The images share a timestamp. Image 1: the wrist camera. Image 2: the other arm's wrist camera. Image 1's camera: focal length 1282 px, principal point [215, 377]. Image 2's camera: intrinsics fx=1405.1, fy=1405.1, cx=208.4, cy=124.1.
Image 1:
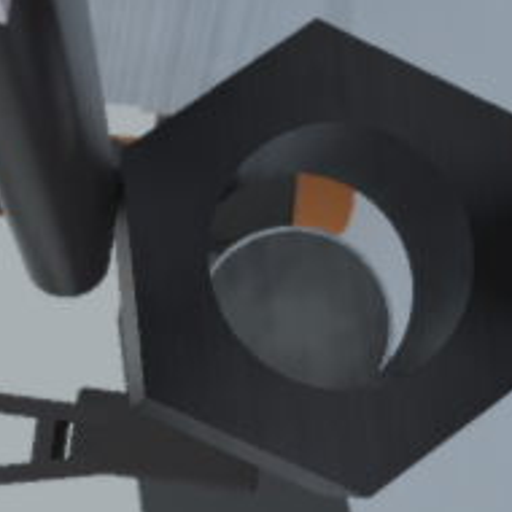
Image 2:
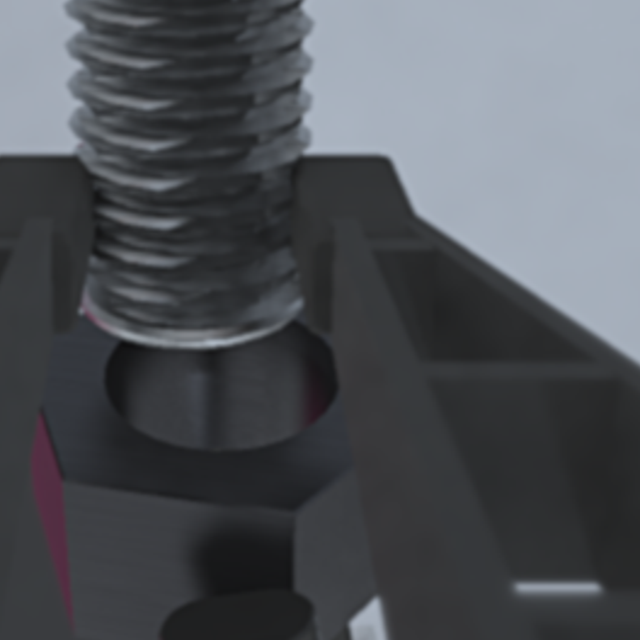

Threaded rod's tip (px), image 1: [293, 325]
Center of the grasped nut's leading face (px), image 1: [299, 287]
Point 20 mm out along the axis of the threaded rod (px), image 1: [304, 299]
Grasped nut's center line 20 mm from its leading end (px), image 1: [341, 255]
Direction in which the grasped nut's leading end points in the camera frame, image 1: [-0.13, 0.08, 0.99]
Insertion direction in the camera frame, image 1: [0.01, 0.09, 1.00]
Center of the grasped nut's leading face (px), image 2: [222, 372]
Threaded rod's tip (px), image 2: [192, 297]
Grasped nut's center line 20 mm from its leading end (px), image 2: [224, 518]
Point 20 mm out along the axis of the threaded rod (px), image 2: [194, 467]
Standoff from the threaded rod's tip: 8.5 mm
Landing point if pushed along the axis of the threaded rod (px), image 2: [221, 298]
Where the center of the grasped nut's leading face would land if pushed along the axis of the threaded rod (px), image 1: [295, 299]
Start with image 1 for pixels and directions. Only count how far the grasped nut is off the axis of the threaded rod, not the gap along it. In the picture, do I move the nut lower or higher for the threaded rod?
Move it lower in the picture.
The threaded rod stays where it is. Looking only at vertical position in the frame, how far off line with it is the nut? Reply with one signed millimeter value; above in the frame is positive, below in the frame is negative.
+3.0 mm
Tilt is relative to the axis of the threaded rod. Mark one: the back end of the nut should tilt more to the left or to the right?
left
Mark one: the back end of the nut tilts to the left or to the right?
right
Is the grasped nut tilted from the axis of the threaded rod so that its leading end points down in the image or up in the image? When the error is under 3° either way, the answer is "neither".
neither
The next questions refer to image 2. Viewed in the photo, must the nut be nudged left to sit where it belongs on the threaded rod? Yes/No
Yes
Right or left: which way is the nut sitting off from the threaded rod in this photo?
right
